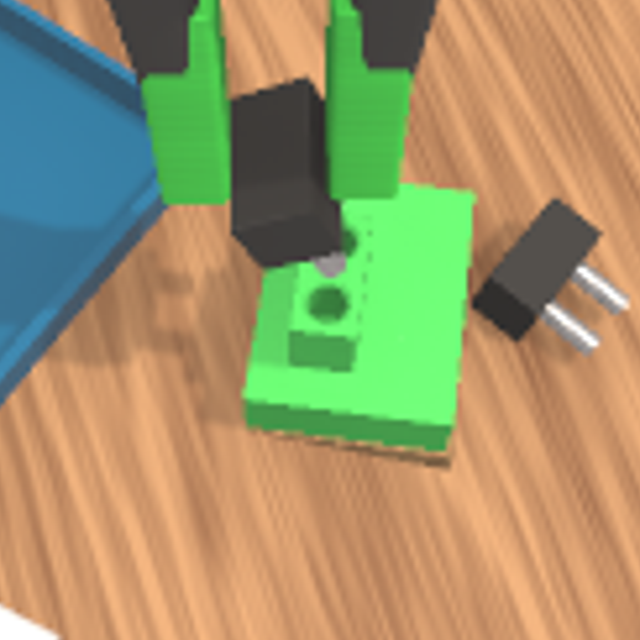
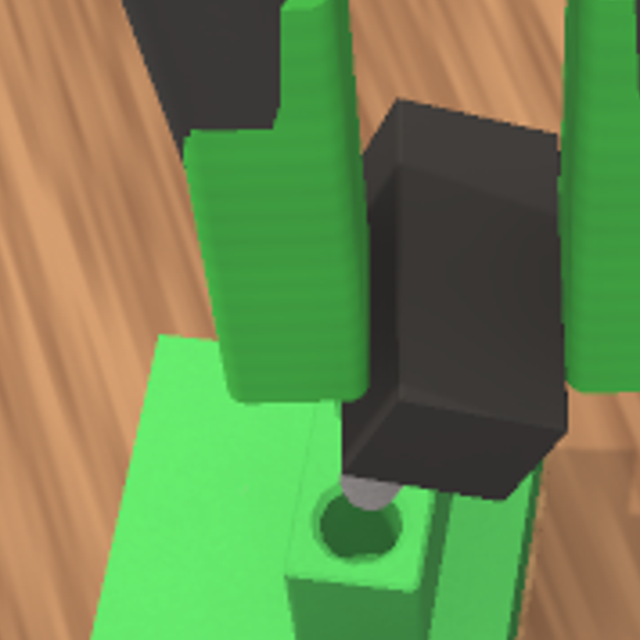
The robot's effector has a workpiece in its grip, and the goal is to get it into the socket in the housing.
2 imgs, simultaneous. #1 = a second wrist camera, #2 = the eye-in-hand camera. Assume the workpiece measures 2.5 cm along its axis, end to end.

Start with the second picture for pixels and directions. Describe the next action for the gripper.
Tilt the workpiece's rear end 22° to the left and 5° further from the camera, pivoting on its leading end. Turn it 10° clockwise, as seen from its rear end. Shift the workpiece 2 mm further from the camera. Then push it straight in.
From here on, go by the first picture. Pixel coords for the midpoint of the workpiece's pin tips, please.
(331, 234)
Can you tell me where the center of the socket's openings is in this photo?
(331, 270)
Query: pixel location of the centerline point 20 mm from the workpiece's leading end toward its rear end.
(282, 167)
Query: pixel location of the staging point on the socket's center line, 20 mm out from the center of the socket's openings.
(334, 208)
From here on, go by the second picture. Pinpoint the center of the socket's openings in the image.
(372, 459)
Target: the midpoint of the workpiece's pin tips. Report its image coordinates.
(367, 417)
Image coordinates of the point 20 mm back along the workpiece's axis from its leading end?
(458, 293)
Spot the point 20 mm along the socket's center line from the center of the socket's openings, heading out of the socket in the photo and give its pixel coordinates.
(359, 325)
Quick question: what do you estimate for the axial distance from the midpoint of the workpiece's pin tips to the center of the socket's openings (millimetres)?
9 mm
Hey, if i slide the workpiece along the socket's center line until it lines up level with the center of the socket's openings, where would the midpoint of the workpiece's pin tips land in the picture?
(373, 475)
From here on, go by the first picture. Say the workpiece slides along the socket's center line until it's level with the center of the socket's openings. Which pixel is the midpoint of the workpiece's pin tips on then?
(330, 262)
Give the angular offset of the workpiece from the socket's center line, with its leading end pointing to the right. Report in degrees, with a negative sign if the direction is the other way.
23
